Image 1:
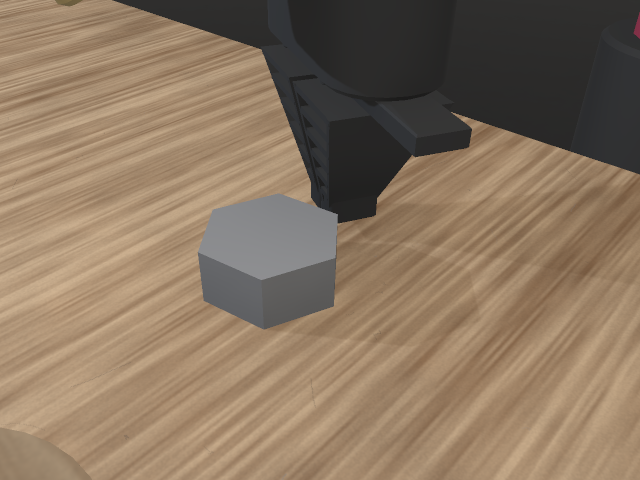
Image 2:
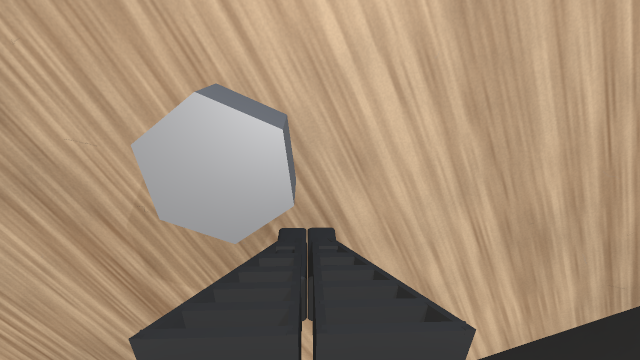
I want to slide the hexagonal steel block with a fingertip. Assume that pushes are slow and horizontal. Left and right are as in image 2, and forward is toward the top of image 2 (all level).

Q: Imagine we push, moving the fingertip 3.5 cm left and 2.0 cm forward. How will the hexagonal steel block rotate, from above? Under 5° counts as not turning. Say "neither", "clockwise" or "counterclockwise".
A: clockwise

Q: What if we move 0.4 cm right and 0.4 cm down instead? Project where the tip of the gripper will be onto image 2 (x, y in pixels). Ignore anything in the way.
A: (317, 240)
